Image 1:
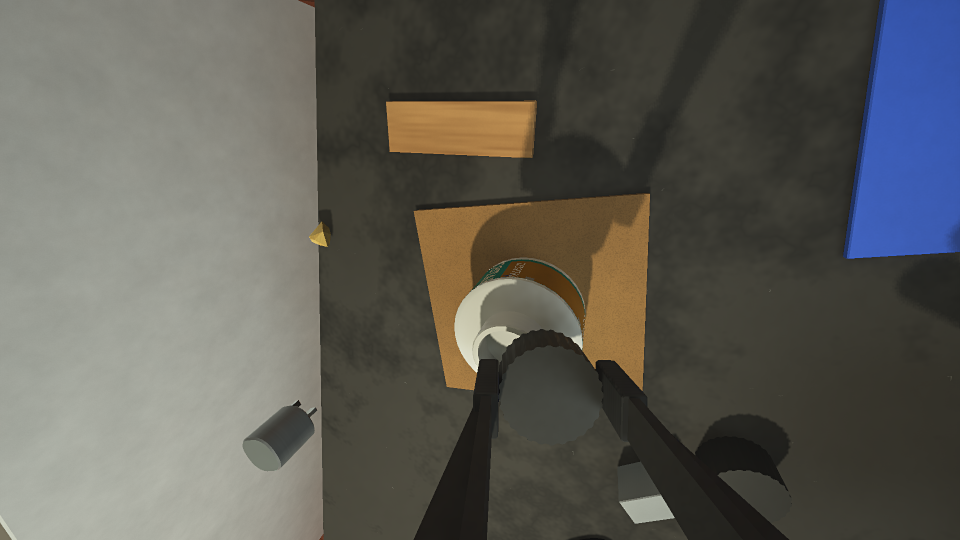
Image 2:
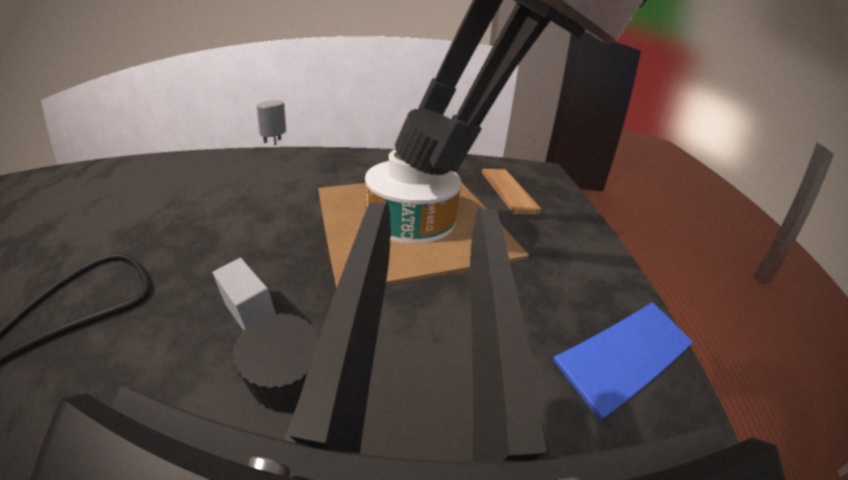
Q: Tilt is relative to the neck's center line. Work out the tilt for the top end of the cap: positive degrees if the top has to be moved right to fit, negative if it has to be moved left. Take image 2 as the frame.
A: -19°
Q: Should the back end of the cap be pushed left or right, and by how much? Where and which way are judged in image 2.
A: Left, 19°
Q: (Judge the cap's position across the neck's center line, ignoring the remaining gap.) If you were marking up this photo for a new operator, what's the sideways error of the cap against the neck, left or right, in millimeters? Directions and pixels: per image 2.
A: Right, 7 mm
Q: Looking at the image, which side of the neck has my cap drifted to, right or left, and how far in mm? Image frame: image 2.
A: Right, 7 mm
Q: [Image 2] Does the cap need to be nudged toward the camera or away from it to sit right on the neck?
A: Away from it
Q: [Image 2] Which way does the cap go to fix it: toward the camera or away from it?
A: Away from the camera, 20 mm.
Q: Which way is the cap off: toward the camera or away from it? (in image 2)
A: Toward the camera, 20 mm.
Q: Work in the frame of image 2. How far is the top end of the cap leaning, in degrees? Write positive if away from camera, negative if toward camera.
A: -11°
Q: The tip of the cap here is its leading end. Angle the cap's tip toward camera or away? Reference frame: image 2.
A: toward
